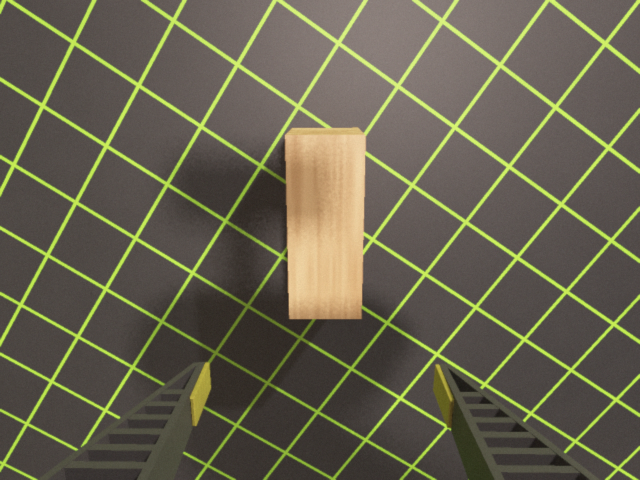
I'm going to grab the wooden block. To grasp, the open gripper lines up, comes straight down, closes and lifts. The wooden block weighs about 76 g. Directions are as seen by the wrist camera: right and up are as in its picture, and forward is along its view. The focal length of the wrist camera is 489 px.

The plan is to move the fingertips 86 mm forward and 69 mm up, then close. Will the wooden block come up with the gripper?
Yes

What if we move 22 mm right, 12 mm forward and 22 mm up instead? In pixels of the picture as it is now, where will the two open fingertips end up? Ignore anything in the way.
(283, 300) and (490, 302)

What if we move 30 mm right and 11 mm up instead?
(308, 339) and (532, 341)

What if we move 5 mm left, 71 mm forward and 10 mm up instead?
(233, 311) and (386, 312)

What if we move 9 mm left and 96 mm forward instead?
(234, 322) and (371, 323)
